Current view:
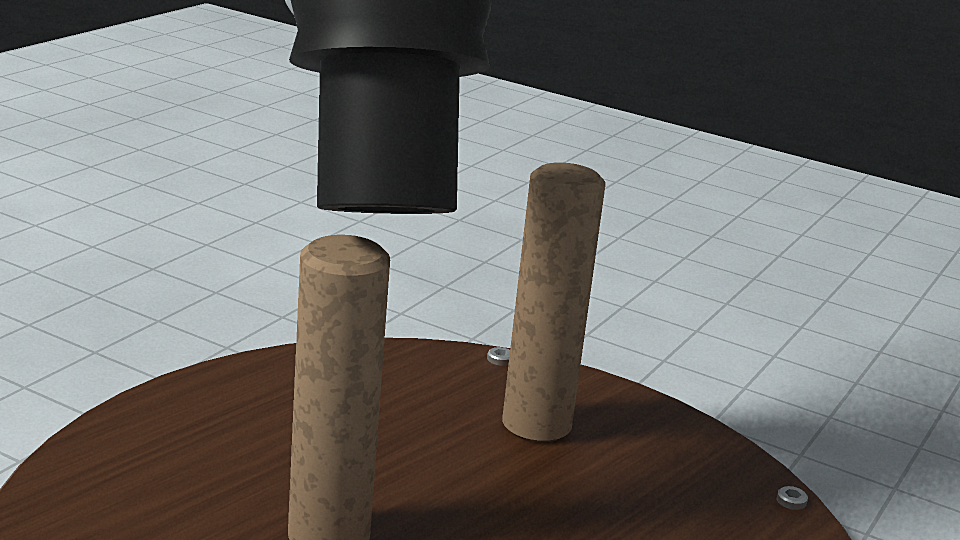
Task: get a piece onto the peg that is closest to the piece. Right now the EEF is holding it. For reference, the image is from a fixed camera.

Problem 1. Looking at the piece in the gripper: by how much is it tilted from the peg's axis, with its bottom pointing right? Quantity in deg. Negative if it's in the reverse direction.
2
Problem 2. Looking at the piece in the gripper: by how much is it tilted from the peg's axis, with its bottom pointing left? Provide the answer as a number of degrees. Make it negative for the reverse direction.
-2
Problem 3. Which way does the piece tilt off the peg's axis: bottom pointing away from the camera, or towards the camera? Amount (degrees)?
towards, 26°
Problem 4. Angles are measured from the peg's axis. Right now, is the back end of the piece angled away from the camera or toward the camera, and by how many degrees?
Away from the camera, 26 degrees
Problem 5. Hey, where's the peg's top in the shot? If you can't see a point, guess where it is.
(345, 249)
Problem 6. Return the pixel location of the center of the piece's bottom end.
(386, 209)
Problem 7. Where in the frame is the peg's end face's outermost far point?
(347, 234)
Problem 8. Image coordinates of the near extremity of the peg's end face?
(344, 264)
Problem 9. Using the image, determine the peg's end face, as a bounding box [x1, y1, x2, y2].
[308, 234, 382, 265]
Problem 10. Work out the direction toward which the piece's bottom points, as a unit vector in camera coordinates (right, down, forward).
[-0.02, 1.00, -0.02]
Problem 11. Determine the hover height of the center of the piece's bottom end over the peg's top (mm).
8 mm
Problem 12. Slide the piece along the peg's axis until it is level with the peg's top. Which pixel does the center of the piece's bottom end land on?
(384, 250)
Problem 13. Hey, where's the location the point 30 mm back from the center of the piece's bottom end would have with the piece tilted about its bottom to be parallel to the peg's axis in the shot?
(399, 37)
